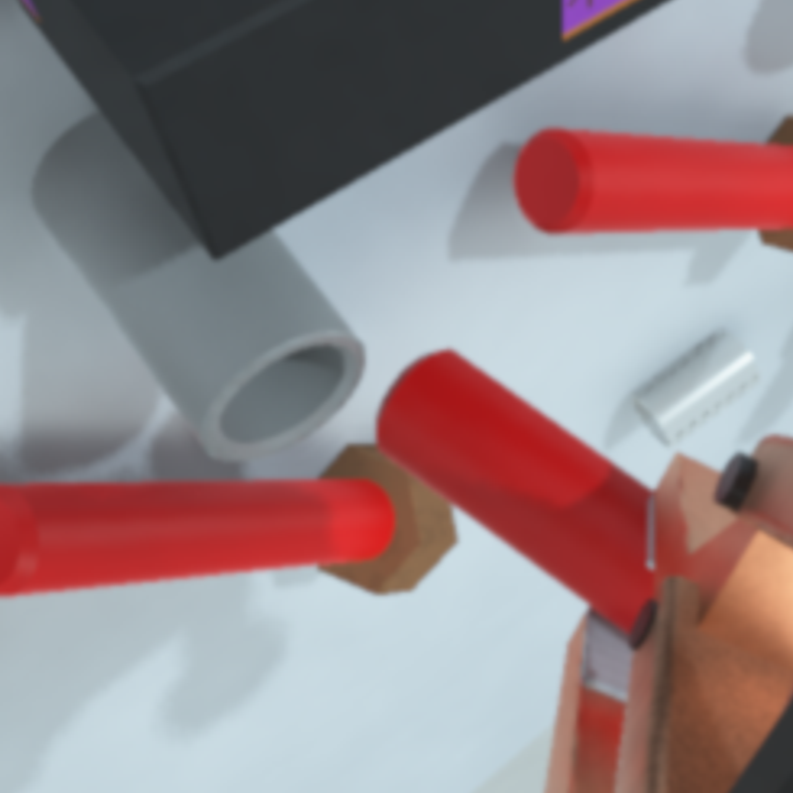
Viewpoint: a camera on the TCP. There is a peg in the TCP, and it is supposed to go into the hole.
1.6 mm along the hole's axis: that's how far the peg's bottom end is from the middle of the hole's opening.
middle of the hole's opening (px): (288, 400)
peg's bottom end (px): (409, 395)
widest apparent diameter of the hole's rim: 144 px
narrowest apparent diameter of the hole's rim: 69 px
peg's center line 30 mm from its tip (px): (613, 542)
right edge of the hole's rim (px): (346, 358)
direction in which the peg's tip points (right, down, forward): [-0.80, -0.57, 0.20]
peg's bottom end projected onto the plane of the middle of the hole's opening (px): (401, 384)
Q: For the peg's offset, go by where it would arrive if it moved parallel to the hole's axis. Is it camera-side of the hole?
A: No.
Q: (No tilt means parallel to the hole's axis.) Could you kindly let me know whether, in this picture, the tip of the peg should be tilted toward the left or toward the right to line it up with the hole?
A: The tip should be tilted toward the right.
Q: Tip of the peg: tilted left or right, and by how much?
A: Left by 15°
